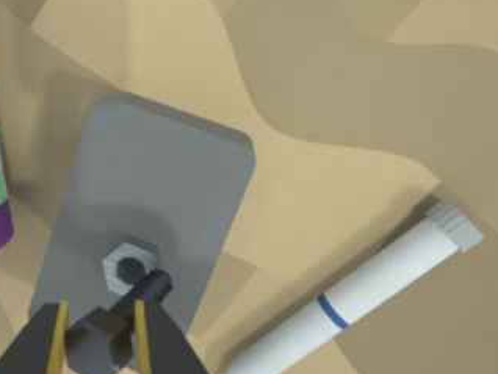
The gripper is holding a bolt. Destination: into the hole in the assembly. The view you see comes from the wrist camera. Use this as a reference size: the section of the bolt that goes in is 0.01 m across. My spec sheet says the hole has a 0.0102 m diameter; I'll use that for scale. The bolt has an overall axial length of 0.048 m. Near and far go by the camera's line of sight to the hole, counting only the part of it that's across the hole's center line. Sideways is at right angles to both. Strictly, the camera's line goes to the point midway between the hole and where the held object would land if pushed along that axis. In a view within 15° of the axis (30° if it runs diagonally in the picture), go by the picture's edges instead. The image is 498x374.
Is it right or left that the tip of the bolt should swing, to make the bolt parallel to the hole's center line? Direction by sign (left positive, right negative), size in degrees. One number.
13
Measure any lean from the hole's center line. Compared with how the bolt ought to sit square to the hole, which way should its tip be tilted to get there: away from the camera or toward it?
Away from the camera
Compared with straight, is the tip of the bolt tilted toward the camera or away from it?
The tip is tilted 5° toward the camera.
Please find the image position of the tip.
(160, 282)
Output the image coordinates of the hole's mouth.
(130, 272)
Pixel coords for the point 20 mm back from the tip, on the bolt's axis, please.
(134, 307)
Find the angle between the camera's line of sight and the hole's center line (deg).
25
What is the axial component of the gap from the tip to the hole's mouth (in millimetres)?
4
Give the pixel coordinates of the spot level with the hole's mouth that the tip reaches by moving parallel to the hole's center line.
(161, 277)
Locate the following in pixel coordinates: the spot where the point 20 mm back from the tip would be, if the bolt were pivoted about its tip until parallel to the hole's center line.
(150, 310)
